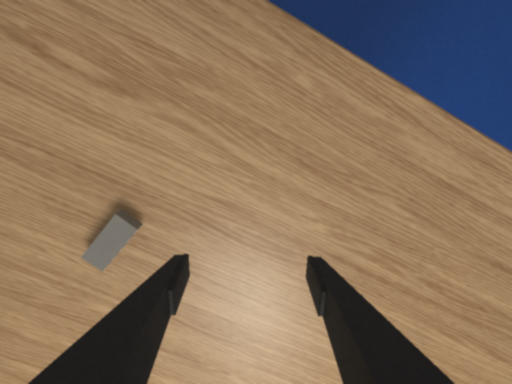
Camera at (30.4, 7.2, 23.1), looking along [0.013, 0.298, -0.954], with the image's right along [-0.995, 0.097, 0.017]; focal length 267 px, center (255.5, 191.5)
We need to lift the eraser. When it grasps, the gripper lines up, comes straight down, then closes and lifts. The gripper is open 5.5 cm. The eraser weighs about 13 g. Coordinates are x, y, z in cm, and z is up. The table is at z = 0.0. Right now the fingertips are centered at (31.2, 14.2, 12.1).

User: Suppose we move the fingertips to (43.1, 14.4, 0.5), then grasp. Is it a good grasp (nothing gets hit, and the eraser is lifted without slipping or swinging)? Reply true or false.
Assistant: false

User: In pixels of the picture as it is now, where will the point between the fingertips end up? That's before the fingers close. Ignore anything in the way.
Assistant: (117, 207)

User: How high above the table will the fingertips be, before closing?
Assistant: 0.5 cm

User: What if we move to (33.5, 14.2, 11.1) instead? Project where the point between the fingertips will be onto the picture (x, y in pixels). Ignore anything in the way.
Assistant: (204, 258)

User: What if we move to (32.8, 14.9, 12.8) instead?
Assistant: (214, 291)
